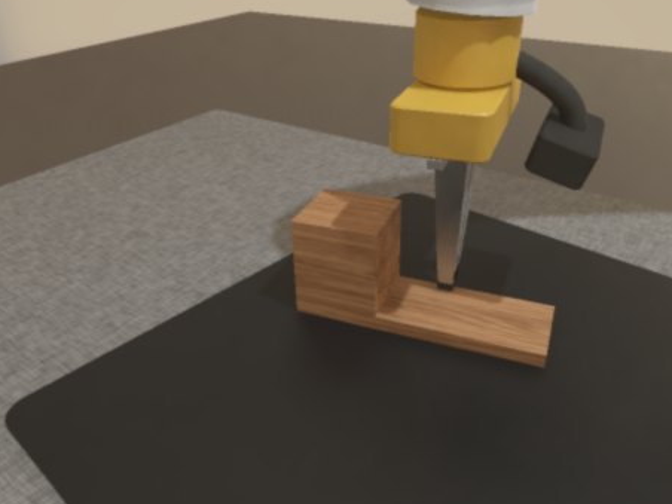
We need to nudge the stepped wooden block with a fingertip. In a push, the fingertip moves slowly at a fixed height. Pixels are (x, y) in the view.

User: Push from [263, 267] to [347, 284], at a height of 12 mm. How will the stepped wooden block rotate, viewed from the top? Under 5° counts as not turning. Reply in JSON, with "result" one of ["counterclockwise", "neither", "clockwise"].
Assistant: {"result": "neither"}
